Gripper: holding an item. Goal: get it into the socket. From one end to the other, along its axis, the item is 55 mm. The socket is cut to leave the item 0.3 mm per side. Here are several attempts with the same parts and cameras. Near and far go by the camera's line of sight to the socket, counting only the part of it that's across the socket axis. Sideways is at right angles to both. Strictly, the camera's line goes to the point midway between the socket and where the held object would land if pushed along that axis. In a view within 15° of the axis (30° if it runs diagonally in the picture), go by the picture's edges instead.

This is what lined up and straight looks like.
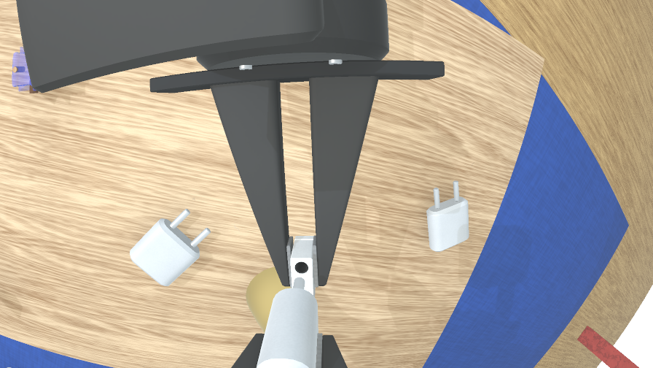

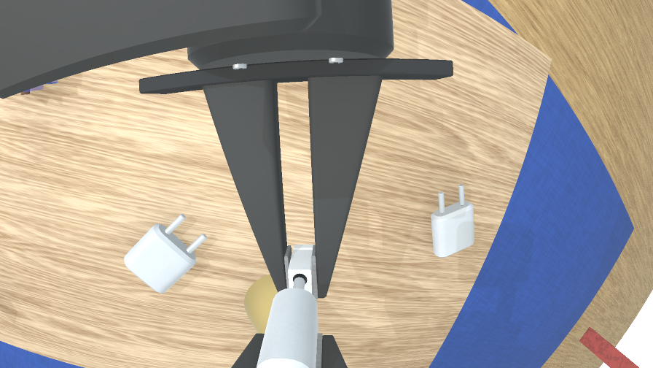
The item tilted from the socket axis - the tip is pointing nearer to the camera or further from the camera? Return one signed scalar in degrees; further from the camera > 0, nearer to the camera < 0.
0

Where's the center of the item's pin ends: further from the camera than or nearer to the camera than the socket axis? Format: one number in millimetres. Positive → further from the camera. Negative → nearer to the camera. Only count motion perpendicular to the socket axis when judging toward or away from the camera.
-0.3

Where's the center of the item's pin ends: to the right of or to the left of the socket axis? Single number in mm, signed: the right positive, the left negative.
-0.1

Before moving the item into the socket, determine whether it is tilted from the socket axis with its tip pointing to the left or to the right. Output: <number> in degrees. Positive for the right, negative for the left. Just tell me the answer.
0

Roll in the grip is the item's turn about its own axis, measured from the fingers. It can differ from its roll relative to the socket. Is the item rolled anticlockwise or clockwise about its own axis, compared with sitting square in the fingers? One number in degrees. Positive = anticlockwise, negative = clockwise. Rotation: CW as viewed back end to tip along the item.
0

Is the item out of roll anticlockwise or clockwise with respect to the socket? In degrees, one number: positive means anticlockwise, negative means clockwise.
0

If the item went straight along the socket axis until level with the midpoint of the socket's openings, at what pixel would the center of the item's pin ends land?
(300, 298)

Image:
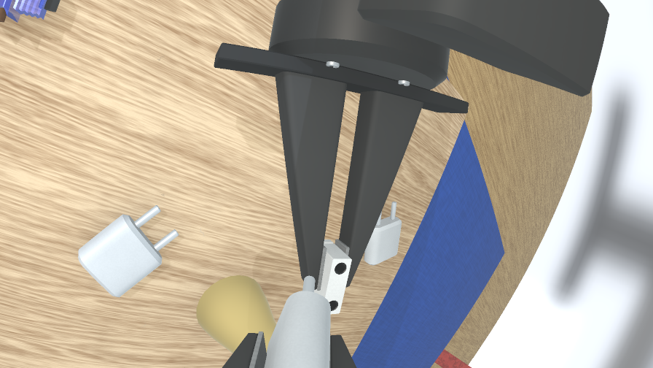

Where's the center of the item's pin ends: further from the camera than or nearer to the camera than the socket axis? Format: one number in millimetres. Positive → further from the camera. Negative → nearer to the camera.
-12.1

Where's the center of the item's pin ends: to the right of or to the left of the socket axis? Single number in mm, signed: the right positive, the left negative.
-14.0

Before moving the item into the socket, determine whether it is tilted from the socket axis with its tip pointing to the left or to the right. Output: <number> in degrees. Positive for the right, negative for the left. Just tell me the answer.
+24

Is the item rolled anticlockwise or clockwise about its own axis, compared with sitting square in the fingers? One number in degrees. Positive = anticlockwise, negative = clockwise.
-21

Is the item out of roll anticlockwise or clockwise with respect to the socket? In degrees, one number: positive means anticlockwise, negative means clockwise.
-8

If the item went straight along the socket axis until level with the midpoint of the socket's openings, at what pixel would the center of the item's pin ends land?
(297, 289)

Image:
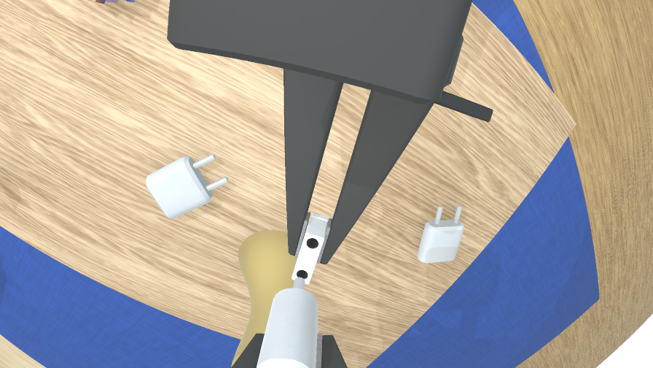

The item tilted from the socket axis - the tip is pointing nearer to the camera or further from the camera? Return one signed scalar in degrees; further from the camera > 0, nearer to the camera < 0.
+5

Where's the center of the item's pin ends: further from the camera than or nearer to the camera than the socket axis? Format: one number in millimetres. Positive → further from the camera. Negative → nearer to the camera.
+1.0

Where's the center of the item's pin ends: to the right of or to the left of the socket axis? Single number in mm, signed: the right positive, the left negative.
+1.9

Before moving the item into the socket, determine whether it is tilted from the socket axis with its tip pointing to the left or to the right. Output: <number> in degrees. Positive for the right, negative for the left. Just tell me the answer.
-4

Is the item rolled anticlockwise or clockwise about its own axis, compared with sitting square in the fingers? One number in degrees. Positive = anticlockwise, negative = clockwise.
0

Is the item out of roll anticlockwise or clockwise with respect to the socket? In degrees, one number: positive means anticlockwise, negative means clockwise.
+17

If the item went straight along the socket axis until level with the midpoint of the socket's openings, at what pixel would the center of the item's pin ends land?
(310, 262)

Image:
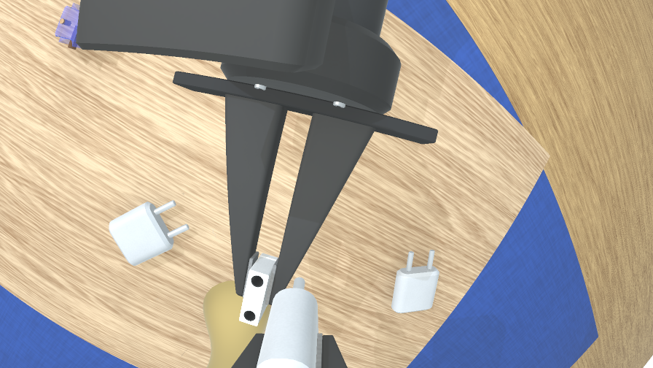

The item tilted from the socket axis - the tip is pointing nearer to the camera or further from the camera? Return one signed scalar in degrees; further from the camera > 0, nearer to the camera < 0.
-6

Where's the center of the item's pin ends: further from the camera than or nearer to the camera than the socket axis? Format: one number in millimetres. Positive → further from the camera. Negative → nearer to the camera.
-15.7

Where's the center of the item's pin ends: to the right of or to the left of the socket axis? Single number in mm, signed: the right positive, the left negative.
+18.9

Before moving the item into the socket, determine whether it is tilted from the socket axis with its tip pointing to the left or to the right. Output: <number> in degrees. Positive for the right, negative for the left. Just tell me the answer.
-6

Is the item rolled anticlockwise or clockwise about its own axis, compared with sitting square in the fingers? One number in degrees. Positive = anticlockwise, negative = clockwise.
0

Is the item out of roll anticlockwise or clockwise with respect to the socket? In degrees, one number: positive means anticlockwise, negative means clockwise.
+16

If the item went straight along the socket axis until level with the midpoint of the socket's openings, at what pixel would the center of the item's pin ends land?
(304, 288)

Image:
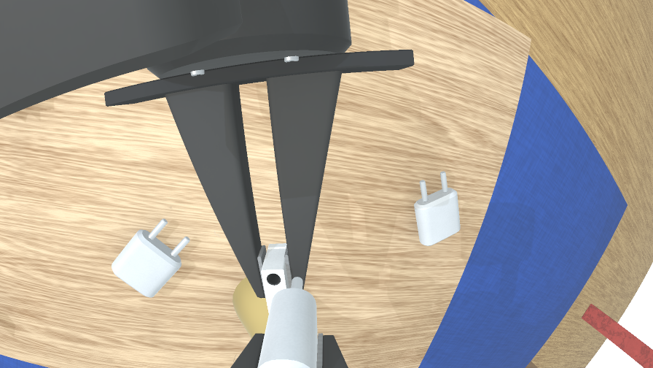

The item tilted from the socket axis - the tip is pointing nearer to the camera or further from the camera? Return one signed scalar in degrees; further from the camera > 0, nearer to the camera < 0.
+1

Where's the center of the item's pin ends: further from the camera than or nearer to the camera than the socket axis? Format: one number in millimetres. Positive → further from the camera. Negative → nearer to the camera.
-2.2

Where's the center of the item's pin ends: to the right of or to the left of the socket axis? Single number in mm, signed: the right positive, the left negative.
+9.0

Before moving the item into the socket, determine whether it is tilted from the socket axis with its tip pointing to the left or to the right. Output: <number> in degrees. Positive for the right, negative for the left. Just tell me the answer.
0

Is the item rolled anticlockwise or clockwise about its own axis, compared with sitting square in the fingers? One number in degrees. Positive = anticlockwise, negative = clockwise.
0

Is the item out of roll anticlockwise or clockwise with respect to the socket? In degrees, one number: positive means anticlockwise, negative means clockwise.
-3

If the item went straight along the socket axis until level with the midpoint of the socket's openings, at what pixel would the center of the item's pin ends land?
(298, 297)

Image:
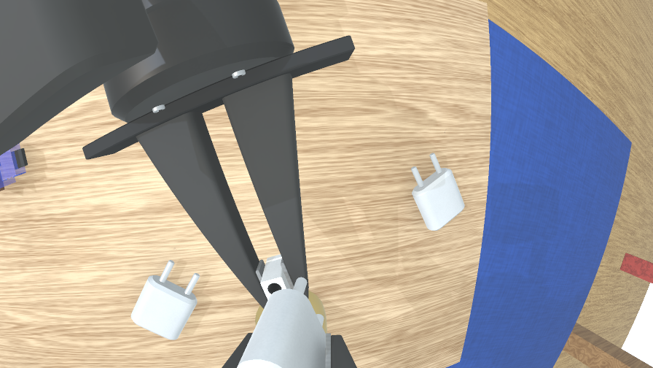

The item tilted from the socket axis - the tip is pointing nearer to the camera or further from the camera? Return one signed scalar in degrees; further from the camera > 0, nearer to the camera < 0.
-5

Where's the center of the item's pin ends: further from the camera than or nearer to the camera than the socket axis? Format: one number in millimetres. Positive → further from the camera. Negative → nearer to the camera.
-5.7

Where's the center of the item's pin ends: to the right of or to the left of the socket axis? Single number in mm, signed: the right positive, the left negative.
+11.2

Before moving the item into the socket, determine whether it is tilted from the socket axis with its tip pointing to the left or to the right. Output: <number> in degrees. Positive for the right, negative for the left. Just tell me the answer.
+9

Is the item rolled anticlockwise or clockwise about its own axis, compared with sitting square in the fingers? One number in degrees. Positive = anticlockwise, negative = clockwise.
+20

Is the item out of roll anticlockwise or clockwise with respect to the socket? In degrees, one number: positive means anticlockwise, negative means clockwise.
+3

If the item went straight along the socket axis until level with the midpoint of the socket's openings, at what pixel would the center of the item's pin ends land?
(310, 298)

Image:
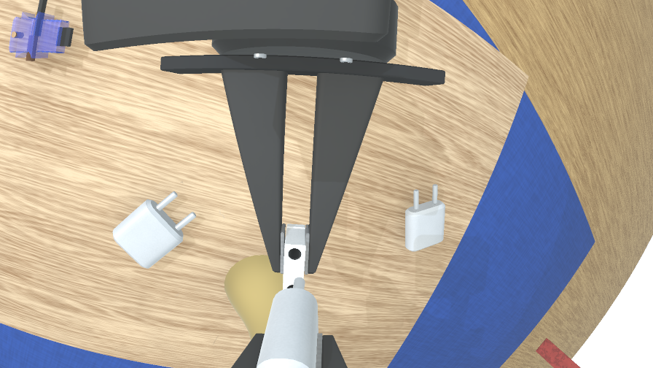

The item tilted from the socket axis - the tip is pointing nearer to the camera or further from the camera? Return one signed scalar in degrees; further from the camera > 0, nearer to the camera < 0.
0

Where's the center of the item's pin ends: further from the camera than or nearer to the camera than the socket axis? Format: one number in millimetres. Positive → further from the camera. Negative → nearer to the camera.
+2.8

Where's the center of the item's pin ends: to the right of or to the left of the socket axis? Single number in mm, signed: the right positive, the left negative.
+3.3

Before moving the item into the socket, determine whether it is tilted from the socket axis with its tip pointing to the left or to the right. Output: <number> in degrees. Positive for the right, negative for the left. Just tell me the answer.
+4

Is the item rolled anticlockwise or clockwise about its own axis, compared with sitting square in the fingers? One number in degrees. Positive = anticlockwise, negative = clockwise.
0

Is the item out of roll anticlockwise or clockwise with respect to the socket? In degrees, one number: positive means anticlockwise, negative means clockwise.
+6

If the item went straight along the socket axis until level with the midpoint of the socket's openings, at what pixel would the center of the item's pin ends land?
(300, 278)
